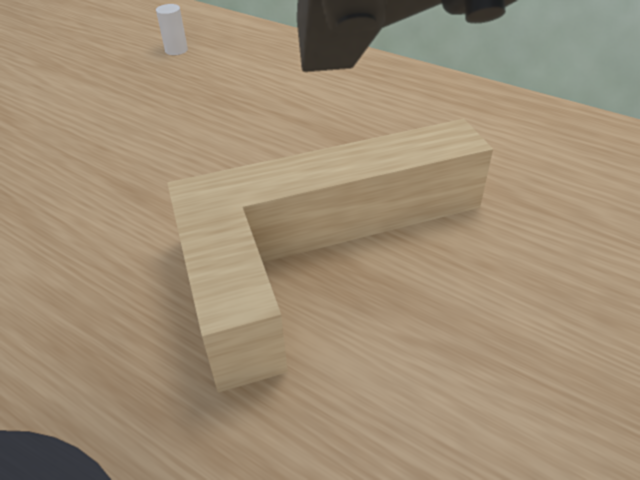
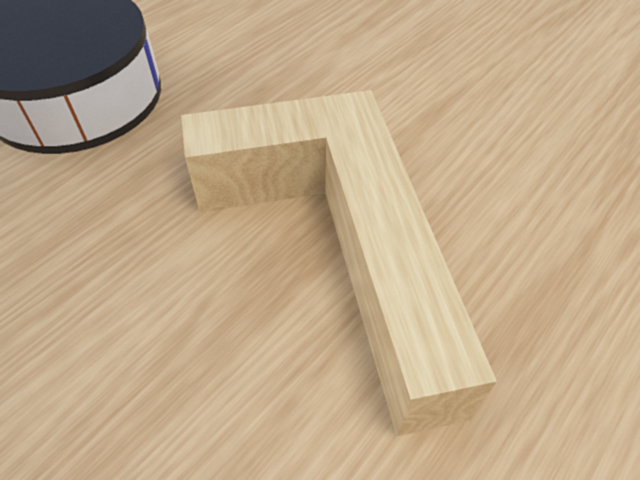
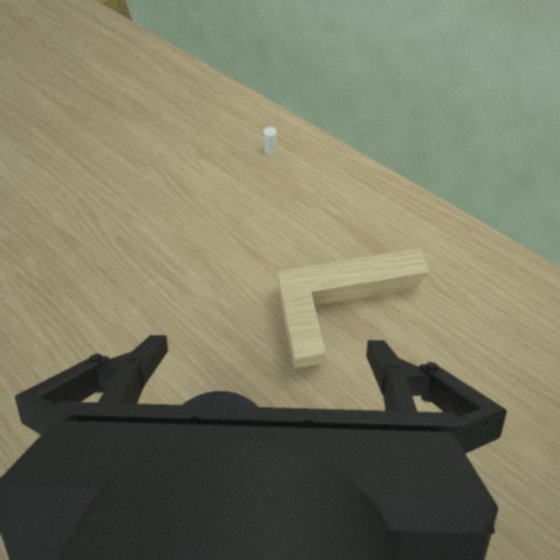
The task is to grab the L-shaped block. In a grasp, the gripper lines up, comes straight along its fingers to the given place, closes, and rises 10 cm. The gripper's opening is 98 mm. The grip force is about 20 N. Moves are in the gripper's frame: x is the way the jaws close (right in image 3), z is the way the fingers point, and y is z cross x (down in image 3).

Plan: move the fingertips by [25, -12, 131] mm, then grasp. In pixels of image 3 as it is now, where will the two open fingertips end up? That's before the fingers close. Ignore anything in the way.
[248, 257] and [364, 259]

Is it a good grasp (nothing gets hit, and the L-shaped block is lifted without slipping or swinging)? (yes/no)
no
